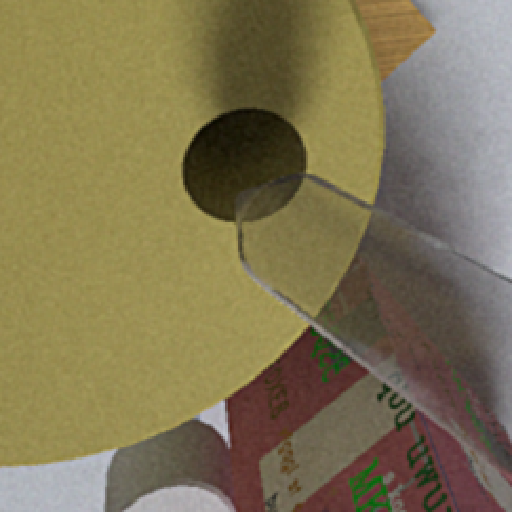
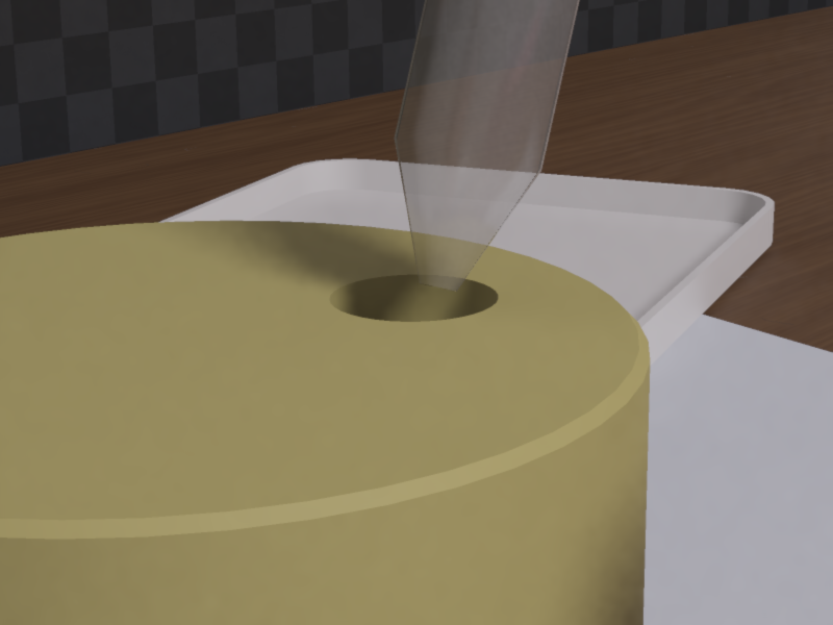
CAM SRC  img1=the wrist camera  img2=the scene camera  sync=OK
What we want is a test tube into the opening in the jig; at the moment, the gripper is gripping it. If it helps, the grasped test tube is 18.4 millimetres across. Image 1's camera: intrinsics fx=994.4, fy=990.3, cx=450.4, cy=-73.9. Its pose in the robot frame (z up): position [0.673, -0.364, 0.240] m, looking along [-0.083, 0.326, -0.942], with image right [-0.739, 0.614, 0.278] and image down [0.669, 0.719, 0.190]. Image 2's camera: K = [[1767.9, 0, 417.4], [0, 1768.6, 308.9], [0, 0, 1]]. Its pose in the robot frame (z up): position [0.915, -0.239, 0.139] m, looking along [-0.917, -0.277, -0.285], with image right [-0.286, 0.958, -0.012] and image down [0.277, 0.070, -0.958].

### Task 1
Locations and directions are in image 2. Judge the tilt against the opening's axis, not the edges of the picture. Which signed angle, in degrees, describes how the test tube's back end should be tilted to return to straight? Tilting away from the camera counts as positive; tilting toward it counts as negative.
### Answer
-17.0°
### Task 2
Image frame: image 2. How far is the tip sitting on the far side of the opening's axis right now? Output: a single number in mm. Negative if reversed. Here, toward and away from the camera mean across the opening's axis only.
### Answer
-4.7
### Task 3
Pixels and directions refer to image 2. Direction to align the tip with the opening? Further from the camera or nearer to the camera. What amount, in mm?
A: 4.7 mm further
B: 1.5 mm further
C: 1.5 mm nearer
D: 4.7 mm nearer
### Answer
A
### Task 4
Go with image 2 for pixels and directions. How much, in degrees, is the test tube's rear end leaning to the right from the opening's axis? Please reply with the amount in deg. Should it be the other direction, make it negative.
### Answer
13.3
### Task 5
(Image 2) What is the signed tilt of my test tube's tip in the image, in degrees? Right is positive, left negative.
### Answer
-13.3°
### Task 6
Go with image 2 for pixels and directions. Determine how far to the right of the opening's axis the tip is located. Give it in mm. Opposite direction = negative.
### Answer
3.0
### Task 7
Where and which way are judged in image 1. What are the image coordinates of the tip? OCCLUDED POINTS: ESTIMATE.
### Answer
(247, 202)
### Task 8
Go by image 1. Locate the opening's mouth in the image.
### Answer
(245, 166)
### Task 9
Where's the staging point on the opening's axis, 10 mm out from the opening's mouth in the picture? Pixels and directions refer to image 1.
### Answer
(250, 191)
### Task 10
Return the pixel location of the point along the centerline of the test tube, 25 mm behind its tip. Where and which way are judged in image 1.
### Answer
(318, 248)
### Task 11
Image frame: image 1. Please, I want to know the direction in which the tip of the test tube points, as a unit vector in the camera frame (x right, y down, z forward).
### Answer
[-0.59, -0.05, 0.80]
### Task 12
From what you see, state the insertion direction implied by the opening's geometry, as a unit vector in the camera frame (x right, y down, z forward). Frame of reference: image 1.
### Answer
[-0.28, -0.19, 0.94]
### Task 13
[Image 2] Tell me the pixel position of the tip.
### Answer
(437, 287)
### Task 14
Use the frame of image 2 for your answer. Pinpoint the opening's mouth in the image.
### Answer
(413, 297)
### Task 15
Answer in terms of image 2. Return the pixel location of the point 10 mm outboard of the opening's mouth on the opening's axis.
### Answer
(412, 218)
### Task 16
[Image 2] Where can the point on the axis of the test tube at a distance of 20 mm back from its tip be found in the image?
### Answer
(473, 127)
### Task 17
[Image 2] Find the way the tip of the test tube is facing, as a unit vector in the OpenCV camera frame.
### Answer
[-0.22, 0.98, -0.01]
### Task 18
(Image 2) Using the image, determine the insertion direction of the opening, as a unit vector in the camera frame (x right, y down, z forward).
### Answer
[0.01, 0.96, 0.29]
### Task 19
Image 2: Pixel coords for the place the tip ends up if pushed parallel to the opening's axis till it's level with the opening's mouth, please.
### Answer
(438, 307)
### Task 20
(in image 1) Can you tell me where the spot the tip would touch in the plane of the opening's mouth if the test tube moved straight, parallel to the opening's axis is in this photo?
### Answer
(246, 196)
